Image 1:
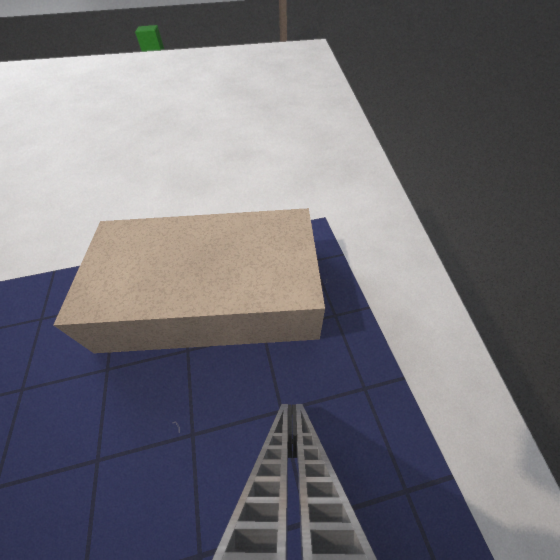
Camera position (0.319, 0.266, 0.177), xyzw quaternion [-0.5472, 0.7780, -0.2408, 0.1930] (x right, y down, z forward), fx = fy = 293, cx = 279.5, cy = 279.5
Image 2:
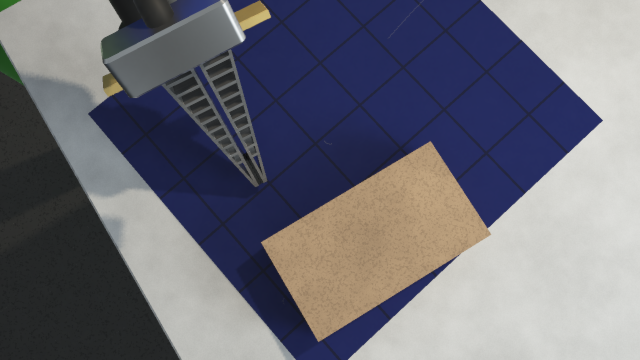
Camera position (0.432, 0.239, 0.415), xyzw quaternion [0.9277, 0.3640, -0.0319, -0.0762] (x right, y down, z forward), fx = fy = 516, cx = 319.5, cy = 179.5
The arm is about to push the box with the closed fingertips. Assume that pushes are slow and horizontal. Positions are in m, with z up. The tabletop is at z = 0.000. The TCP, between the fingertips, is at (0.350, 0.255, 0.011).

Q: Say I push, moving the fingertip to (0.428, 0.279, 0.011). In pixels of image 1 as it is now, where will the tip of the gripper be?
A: (217, 307)

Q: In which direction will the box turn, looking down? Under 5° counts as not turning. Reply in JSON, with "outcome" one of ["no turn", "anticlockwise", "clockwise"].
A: {"outcome": "no turn"}

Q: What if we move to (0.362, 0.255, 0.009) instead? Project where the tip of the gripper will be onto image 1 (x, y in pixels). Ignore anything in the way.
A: (284, 394)
